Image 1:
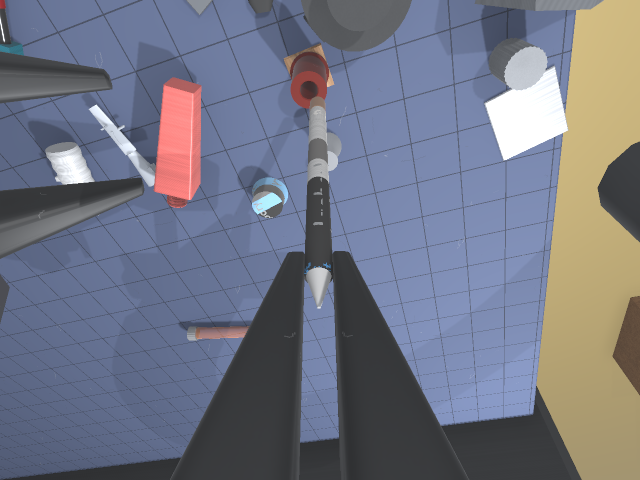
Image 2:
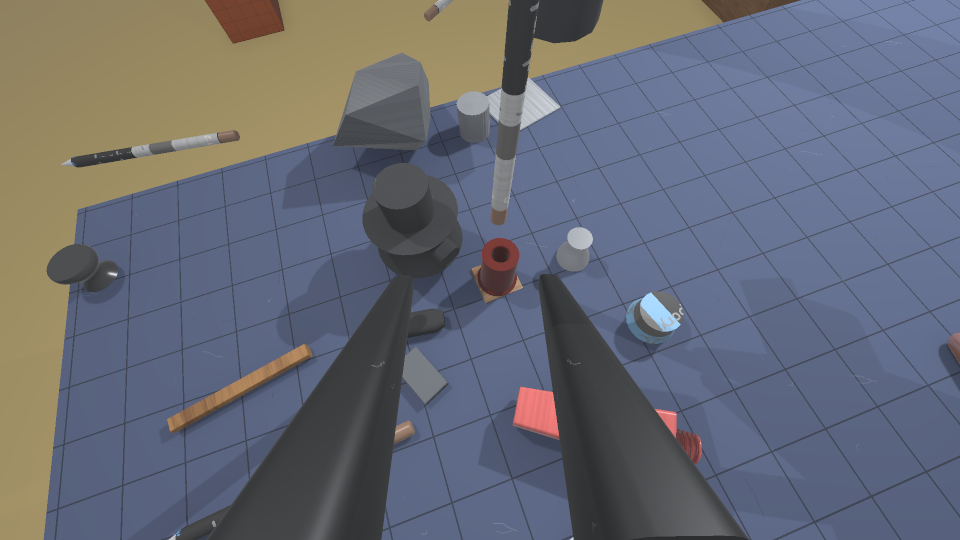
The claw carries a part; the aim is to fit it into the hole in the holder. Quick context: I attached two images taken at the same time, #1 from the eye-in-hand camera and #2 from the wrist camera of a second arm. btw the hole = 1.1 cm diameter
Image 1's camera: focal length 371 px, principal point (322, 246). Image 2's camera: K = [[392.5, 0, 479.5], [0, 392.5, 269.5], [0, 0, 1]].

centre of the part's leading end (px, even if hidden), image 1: (317, 103)
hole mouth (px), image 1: (308, 90)
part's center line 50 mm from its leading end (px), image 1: (317, 145)
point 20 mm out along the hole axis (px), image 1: (308, 102)
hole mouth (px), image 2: (500, 254)
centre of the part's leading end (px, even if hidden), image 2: (498, 219)
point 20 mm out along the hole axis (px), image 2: (503, 236)
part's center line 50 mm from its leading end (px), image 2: (505, 154)
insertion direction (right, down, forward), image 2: [-0.03, 0.44, 0.90]
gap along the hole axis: 29 mm
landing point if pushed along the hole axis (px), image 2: (494, 246)
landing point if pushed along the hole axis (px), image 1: (317, 85)

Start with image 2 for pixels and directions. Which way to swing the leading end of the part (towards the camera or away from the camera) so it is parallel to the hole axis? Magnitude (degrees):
0°

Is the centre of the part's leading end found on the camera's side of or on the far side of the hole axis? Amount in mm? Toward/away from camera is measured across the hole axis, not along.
far side, 5 mm

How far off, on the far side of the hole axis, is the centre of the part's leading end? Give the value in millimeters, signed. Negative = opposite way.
5

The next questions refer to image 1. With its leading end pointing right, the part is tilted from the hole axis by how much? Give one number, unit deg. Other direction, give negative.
0
